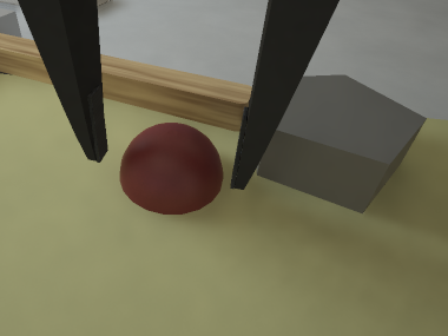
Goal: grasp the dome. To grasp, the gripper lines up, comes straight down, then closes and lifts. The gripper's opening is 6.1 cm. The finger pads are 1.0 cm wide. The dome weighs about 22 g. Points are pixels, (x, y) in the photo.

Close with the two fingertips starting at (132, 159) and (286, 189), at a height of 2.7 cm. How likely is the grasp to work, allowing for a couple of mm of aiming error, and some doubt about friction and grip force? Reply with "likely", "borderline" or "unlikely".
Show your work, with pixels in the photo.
Way in: clear.
Between the pads: nothing. They close 0.8 cm short of it.
Answer: unlikely
